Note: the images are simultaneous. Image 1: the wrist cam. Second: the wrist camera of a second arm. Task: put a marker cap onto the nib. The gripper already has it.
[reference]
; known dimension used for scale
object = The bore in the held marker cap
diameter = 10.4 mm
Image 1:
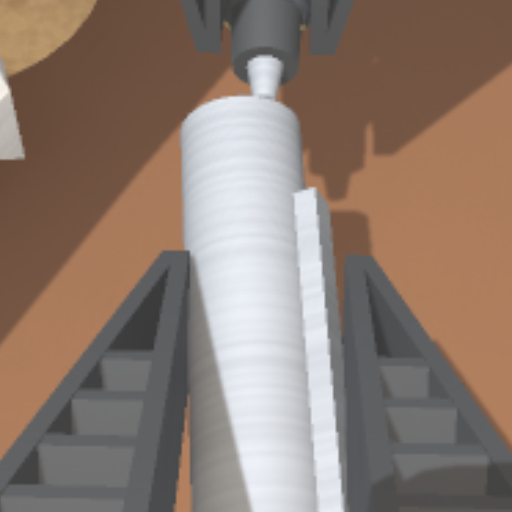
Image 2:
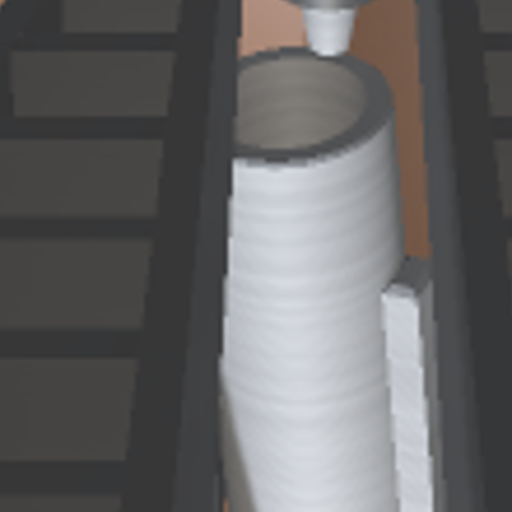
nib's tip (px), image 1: (264, 101)
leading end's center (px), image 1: (240, 129)
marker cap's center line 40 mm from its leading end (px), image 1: (258, 454)
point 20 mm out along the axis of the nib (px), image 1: (260, 248)
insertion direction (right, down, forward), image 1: [0.02, -0.79, 0.61]
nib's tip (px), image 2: (329, 44)
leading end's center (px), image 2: (288, 102)
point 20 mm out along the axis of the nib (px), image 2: (329, 297)
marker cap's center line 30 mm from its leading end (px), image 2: (323, 468)
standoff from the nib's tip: 4.3 mm
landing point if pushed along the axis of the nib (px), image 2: (288, 45)
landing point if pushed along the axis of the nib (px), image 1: (241, 99)
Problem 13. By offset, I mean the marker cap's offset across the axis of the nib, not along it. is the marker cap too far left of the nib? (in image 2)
yes
